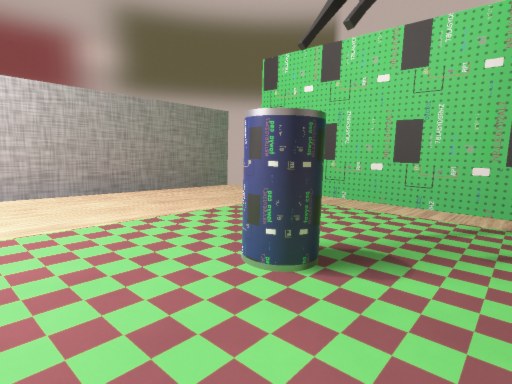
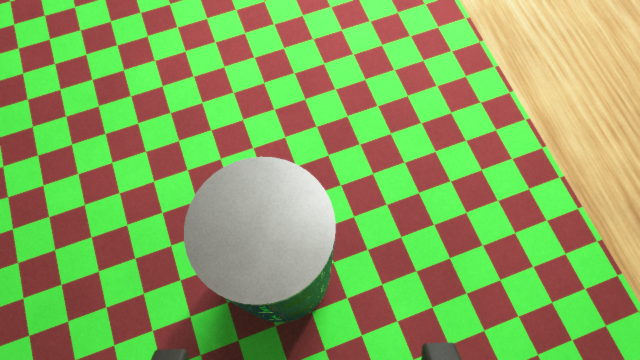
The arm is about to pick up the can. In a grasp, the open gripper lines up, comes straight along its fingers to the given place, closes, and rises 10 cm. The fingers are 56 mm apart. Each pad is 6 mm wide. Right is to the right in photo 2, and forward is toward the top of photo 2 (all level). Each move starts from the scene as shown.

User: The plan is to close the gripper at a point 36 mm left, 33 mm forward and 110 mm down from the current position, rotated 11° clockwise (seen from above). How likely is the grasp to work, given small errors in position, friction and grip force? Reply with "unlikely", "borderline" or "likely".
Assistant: unlikely

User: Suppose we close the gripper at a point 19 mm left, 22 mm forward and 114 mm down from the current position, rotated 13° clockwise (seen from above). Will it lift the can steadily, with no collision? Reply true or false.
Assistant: false
